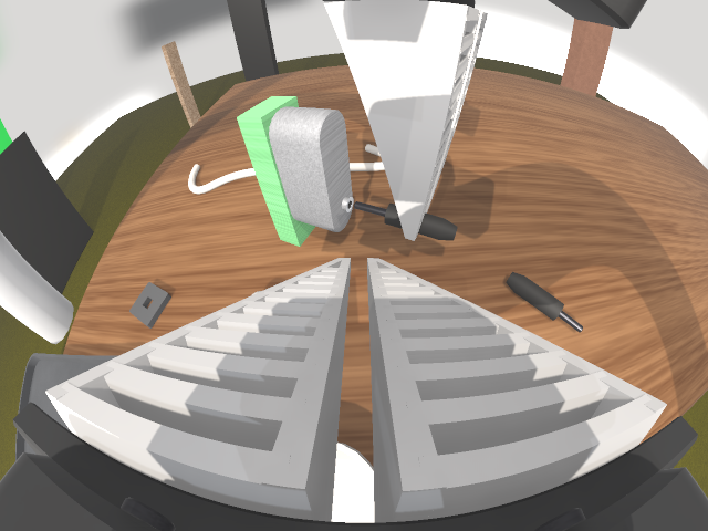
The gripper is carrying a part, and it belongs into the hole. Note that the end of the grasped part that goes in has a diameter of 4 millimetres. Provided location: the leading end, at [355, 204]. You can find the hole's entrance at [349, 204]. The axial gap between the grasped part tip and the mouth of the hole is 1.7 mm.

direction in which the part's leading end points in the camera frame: [-0.91, -0.31, 0.27]
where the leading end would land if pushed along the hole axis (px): [352, 203]
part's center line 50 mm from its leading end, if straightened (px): [449, 233]
